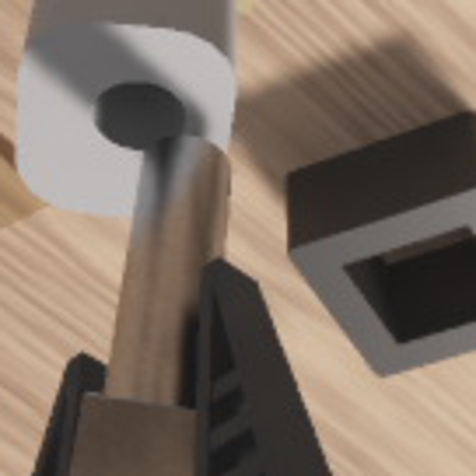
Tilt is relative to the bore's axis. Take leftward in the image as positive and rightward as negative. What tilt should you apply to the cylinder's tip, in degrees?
3°
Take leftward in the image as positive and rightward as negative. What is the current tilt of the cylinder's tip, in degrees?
-3°
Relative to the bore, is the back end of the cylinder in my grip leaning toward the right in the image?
No
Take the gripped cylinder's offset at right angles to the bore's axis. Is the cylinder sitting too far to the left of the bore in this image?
No
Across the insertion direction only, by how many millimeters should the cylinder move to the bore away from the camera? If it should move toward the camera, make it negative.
-4.5 mm
